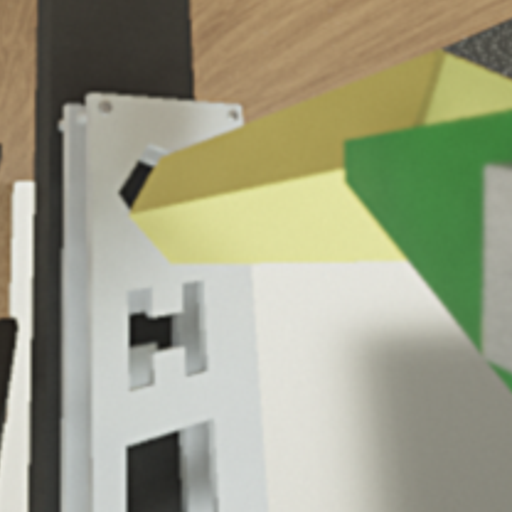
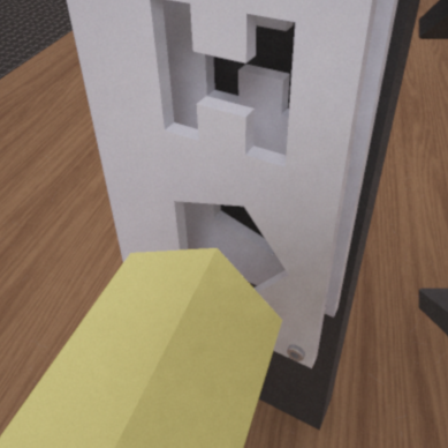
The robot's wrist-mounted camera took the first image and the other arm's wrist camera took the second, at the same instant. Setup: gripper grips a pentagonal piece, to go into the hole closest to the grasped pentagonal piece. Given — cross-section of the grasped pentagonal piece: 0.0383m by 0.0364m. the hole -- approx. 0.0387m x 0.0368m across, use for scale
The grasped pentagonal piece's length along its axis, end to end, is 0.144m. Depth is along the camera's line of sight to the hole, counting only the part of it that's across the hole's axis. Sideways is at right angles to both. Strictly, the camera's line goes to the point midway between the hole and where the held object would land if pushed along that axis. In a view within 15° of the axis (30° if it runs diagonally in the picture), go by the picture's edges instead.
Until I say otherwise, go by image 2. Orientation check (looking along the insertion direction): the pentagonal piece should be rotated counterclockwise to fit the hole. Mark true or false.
False

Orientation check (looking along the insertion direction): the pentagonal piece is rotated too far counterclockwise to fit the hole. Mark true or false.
True

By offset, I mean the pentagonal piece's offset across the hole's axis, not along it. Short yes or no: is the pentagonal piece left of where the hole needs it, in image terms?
No

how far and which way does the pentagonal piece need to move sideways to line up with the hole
2.7 mm left

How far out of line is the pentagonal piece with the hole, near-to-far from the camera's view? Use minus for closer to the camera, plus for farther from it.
-10.2 mm

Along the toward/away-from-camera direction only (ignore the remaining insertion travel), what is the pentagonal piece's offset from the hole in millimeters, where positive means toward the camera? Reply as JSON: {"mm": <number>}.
{"mm": 10.2}

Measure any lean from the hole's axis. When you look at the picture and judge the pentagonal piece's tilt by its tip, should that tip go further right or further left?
The tip should go further right.

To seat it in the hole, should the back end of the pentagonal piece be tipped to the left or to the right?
left
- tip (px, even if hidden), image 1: (180, 208)
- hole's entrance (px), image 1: (164, 191)
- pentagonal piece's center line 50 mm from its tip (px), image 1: (245, 195)
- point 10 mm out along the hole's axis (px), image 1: (177, 189)
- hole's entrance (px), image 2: (224, 249)
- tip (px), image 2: (202, 296)
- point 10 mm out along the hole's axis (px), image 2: (206, 273)
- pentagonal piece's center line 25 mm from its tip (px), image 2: (154, 394)
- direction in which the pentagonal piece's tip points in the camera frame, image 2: [0.31, -0.56, 0.77]
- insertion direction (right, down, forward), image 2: [0.46, -0.52, 0.72]
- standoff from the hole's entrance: 0.0225 m
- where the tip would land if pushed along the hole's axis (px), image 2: (245, 237)
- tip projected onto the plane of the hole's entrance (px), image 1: (149, 212)

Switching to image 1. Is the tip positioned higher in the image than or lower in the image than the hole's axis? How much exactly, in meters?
lower, 0.0072 m
